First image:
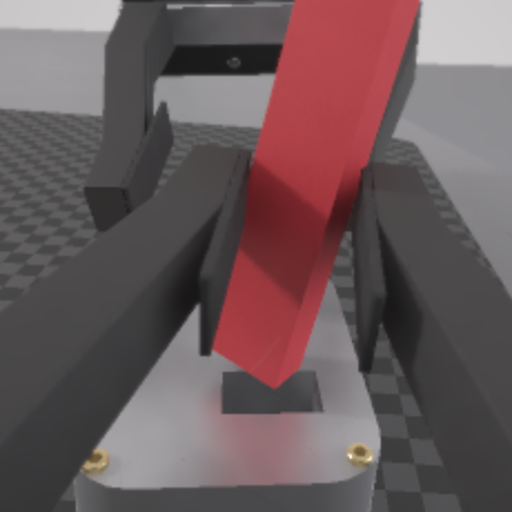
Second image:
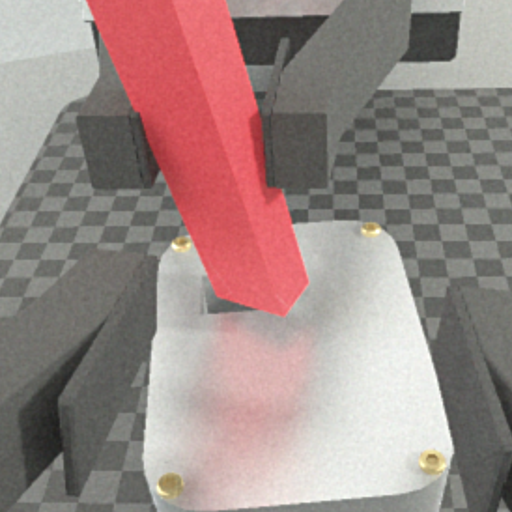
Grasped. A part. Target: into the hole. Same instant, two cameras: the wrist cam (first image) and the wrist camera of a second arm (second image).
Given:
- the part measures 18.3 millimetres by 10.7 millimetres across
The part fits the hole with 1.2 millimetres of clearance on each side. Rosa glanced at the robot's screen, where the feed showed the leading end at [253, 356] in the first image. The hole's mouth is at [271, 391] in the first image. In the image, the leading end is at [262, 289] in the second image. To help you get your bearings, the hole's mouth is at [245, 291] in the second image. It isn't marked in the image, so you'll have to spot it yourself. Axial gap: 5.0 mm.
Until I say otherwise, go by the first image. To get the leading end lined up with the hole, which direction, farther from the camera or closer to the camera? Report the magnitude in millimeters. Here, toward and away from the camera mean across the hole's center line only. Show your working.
The first image: leading end at [253, 356], hole at [271, 391]
The second image: leading end at [262, 289], hole at [245, 291]
Let g be the gap along the axis, d the offset away from the first image's camera, and s the offset to the right in the first image
s ≈ -4.3 mm
In the first image it looks 6.9 mm out along the axis: 0.76 g + 0.65 d + 0.01 s = 6.9
In the second image it looks 0.0 mm out along the axis: 0.73 g - 0.68 d + 0.09 s = 0.0
Solving: g = 5.0 mm, d = 4.8 mm
Answer: closer, 4.8 mm

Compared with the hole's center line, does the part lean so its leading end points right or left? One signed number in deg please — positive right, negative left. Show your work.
Leading end at [253, 356]
50 mm back along its center line: [316, 139]
If it were straight, that would be at [265, 133]
The difference has a component of 51.6 px right
At about 5.34 px/mm, that's 51.6 / 5.34 = 9.7 mm
Its upper end leans asin(9.7 / 50) = 11° that way, so its leading end points left
Answer: -11

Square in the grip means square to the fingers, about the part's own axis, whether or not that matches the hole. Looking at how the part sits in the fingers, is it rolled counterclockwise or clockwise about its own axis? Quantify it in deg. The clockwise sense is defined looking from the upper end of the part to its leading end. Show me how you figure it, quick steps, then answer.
Across its leading end, its midline runs from [220, 336] to [287, 377]
Square in the fingers, that would run from [212, 345] to [293, 366]
So it's rolled about 28° clockwise
Answer: clockwise, 28°

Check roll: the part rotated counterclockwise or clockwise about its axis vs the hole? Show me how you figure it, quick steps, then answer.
Across its leading end, its midline runs from [220, 336] to [287, 377]
Matched to the hole, that would run from [211, 349] to [293, 363]
So it's rolled about 36° clockwise
Answer: clockwise

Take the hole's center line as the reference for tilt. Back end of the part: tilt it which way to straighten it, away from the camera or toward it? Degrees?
Toward the camera, 2°

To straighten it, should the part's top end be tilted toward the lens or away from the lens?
Toward the lens, 2 degrees.
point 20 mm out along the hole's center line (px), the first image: [276, 310]
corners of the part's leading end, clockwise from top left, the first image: [205, 345], [234, 327], [300, 367], [274, 389]
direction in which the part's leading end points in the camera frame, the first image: [-0.26, 0.91, 0.32]
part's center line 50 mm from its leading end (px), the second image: [187, 86]
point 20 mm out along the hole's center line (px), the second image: [238, 222]
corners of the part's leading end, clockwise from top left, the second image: [242, 264], [309, 282], [284, 317], [216, 296]
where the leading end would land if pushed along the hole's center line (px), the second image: [263, 305]
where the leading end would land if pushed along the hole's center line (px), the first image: [252, 375]

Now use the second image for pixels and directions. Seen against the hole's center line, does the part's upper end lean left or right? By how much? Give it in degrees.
left, 11°

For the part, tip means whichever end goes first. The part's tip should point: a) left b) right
a
